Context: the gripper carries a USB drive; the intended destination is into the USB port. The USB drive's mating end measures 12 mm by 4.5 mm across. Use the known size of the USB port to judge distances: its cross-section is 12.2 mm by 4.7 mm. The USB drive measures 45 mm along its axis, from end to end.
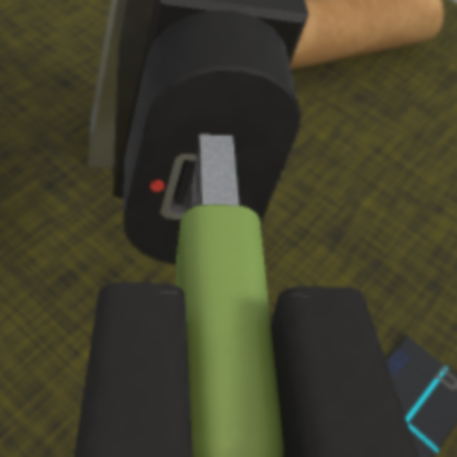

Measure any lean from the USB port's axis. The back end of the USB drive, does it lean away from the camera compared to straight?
Yes
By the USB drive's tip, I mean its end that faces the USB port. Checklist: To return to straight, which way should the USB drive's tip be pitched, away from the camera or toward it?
The tip should be pitched 5° away from the camera.
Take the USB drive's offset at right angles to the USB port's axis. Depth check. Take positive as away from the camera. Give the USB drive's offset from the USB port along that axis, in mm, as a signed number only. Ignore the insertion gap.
-11.4
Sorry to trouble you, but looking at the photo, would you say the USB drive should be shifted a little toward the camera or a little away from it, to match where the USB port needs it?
away
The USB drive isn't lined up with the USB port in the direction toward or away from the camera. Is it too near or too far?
Too near
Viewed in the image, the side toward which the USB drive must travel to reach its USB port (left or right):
Left
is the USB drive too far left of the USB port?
no
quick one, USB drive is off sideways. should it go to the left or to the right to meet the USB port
to the left
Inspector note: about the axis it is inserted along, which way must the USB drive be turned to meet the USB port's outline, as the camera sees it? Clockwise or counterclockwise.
clockwise
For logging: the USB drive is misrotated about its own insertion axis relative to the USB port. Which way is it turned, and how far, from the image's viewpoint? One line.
counterclockwise 8 degrees
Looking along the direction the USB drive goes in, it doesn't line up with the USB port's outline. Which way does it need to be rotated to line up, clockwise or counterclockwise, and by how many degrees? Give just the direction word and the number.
clockwise 8
